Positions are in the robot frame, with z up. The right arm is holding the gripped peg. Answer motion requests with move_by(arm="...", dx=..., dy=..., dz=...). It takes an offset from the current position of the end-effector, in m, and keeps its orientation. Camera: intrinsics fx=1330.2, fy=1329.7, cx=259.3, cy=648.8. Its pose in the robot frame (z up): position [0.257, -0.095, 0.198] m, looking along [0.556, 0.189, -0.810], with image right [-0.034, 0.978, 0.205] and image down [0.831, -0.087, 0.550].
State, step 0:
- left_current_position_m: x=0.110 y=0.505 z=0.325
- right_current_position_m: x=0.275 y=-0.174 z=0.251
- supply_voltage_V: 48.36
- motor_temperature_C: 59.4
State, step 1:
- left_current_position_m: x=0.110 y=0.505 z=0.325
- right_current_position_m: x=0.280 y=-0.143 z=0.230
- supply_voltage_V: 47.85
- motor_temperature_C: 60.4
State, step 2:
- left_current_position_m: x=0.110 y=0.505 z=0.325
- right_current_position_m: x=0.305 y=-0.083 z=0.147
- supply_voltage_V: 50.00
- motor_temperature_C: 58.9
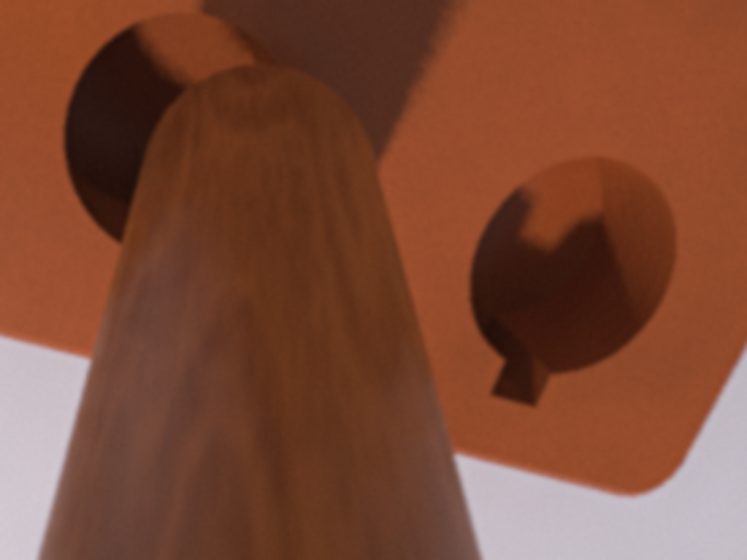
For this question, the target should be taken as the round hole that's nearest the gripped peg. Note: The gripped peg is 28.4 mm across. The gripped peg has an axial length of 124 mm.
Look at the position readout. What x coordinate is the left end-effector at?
0.110 m
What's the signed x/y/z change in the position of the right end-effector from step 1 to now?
x=0.025 y=0.060 z=-0.083
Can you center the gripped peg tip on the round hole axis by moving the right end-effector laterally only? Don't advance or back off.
move_by(arm="right", dx=-0.003, dy=-0.008, dz=0.000)
